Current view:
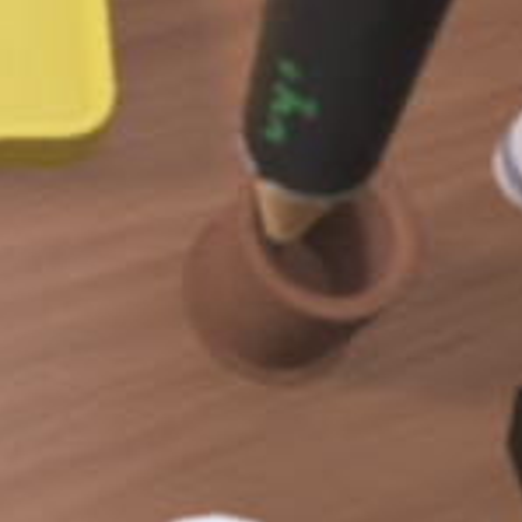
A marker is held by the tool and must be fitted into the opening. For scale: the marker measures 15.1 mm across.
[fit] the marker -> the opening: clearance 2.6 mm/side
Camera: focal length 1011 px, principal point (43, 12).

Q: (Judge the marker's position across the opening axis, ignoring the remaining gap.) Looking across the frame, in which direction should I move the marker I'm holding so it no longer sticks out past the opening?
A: To the right.
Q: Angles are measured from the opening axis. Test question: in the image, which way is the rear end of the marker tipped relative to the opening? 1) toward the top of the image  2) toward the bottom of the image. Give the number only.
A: 1
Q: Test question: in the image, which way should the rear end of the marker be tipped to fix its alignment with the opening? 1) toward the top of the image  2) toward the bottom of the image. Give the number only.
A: 2
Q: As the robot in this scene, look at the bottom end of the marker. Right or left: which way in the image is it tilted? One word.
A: right
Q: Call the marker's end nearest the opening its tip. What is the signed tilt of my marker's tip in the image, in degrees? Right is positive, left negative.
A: 7°
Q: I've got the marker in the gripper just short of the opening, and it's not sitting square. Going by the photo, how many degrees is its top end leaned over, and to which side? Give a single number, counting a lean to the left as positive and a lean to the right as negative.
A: 7°
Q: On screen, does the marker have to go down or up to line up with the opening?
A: Up
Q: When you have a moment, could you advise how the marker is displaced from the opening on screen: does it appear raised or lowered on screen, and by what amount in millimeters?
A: Lowered, 7.3 mm
